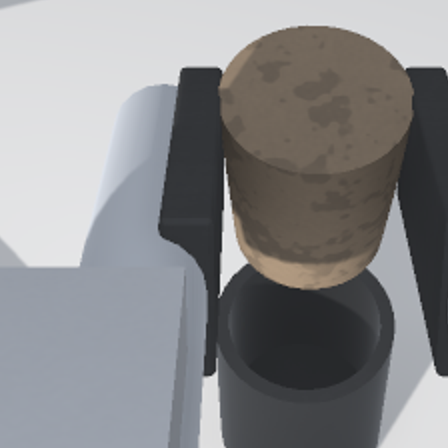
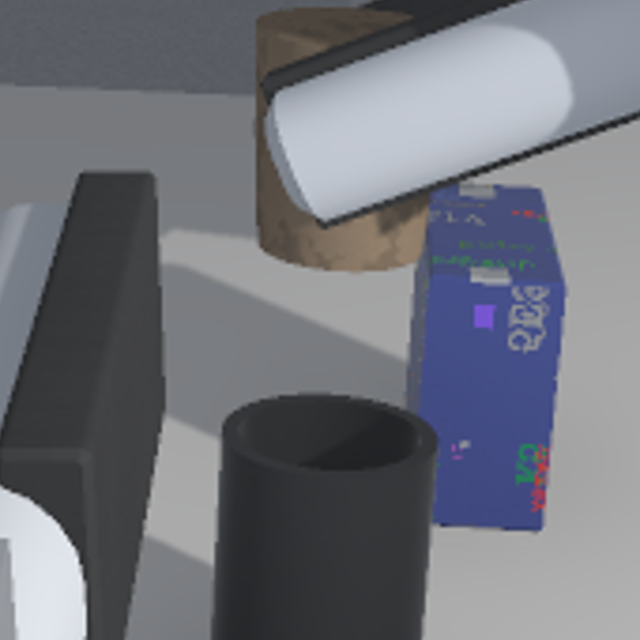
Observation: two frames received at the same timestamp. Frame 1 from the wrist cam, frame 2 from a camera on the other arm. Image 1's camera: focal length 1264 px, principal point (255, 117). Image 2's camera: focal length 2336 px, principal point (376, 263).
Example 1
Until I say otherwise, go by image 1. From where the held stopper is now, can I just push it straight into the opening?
Yes. It's lined up and straight, so push it straight in.
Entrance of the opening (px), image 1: (304, 321)
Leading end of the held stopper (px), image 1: (308, 225)
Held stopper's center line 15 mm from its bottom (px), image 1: (312, 153)
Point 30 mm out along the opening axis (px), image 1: (310, 195)
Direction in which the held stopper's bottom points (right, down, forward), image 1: [0.00, 0.64, 0.77]
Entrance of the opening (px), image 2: (330, 434)
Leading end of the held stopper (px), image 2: (339, 246)
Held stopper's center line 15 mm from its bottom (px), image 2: (348, 118)
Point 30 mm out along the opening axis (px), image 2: (346, 188)
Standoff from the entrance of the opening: 23 mm
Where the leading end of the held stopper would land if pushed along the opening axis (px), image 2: (327, 433)
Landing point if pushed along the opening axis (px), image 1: (304, 319)
